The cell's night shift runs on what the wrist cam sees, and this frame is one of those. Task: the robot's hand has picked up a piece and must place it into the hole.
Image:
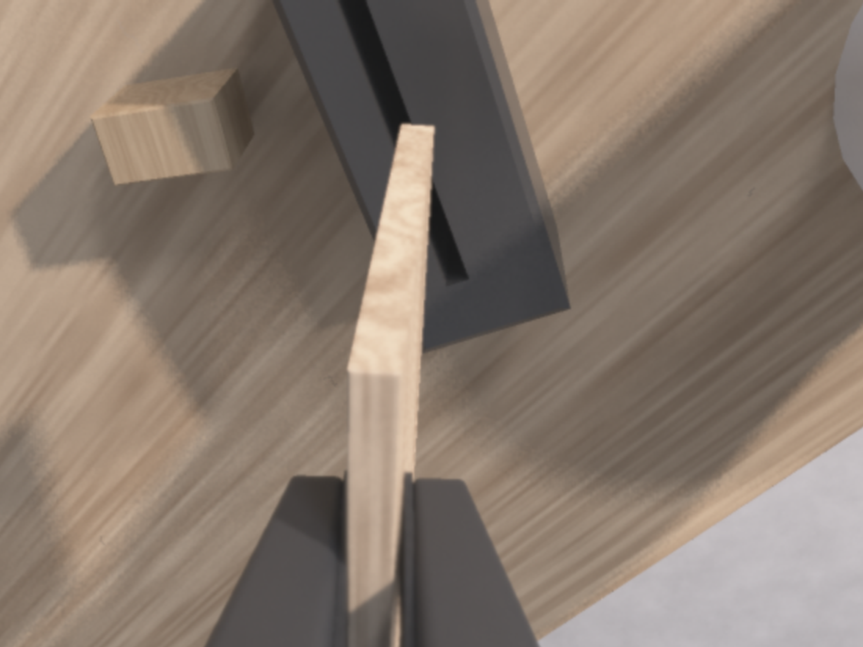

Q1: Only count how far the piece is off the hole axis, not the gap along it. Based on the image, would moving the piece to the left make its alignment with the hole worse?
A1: No

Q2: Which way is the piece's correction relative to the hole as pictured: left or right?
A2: Left

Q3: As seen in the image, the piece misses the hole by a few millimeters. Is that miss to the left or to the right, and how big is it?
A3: To the right, 7 mm

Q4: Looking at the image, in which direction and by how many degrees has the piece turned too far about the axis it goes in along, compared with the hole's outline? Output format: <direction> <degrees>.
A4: clockwise 23.3

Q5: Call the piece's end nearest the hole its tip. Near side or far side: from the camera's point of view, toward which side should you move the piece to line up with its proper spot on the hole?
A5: Near side

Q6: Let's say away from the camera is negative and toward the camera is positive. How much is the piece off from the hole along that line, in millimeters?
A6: -19 mm

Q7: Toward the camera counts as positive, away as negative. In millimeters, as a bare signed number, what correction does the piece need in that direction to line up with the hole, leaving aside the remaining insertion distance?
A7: 19
